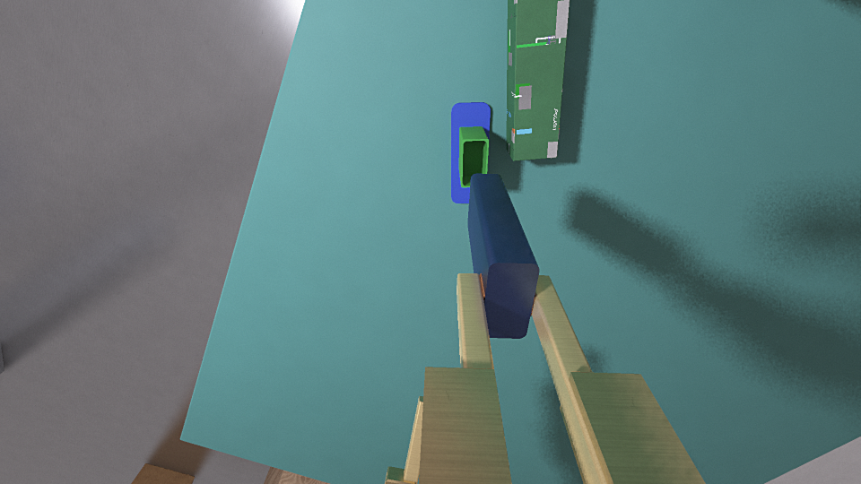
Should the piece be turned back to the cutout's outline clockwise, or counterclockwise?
counterclockwise
